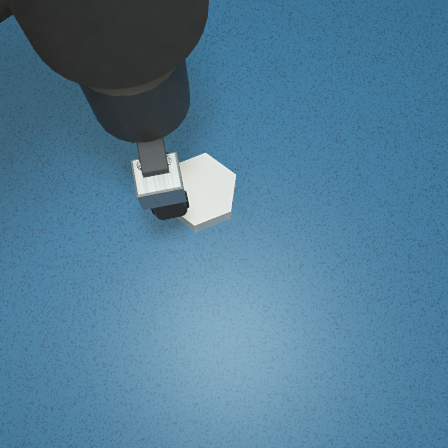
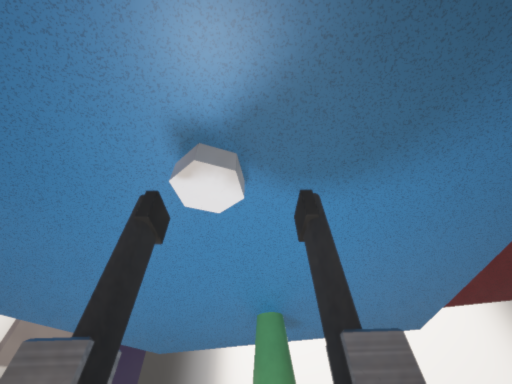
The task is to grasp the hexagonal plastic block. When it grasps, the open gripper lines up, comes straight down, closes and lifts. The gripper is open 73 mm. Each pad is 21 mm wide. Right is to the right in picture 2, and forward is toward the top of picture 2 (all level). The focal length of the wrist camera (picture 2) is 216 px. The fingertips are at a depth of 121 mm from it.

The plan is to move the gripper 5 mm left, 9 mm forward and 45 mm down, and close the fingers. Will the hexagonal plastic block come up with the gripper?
No.

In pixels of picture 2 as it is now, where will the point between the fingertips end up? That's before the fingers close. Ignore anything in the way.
(226, 144)
